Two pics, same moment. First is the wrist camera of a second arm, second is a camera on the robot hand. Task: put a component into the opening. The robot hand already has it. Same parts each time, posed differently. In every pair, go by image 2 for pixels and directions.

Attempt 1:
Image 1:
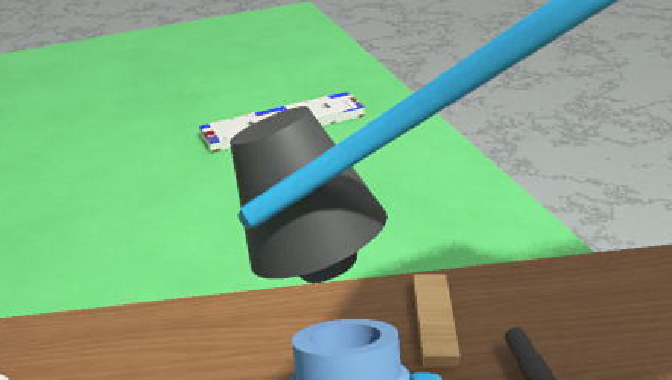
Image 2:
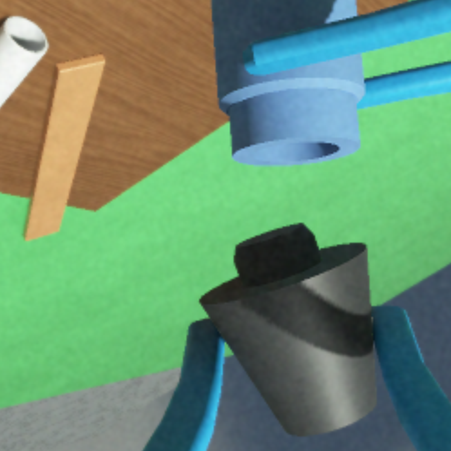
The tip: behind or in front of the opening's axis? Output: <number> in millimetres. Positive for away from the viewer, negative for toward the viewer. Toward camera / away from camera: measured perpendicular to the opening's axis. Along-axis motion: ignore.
3
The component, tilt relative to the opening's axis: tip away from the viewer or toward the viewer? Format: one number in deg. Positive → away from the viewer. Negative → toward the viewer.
-13
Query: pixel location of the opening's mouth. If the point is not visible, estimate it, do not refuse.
[296, 152]
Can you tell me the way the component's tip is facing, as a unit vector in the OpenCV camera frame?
[-0.32, -0.95, -0.03]

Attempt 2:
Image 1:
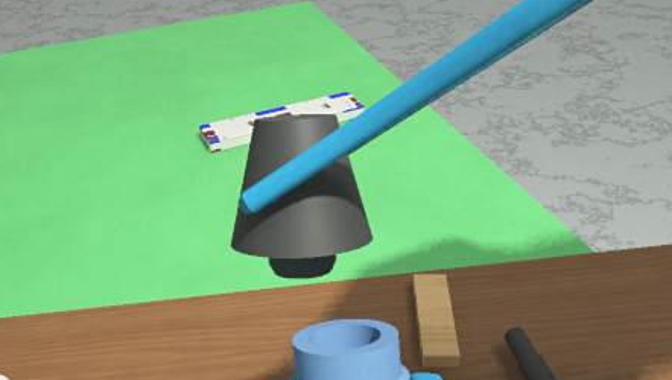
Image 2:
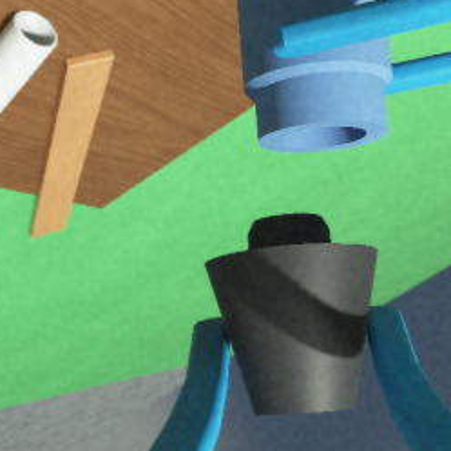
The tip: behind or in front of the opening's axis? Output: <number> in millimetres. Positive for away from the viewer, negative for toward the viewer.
8
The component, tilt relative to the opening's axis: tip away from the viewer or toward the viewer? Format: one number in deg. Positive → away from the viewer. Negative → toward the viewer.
3
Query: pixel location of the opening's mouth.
[322, 137]
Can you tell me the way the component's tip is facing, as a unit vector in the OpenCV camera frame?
[-0.07, -0.97, 0.24]

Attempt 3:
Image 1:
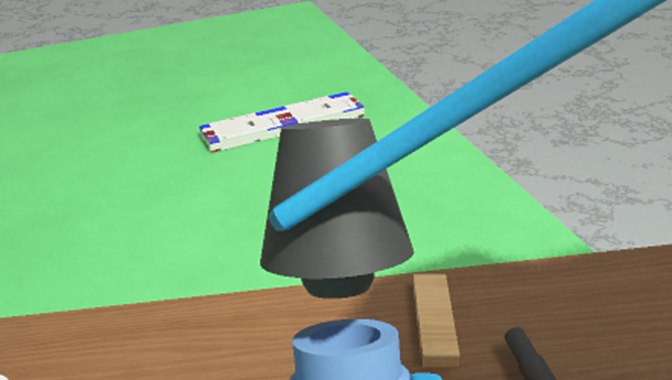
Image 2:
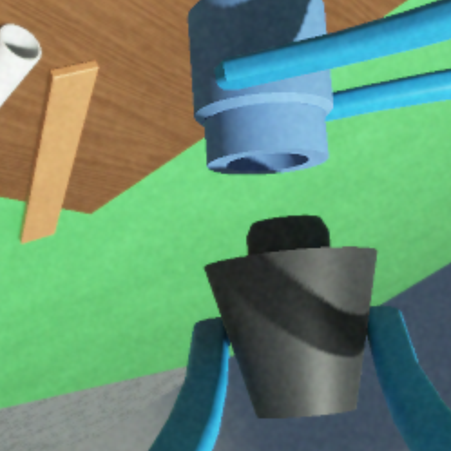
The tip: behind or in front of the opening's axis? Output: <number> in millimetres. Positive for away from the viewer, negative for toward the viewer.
0
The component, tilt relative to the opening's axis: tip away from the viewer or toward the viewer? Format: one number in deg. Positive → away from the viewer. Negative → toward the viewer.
1
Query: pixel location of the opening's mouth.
[267, 162]
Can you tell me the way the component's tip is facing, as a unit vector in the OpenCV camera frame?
[-0.09, -0.98, 0.20]
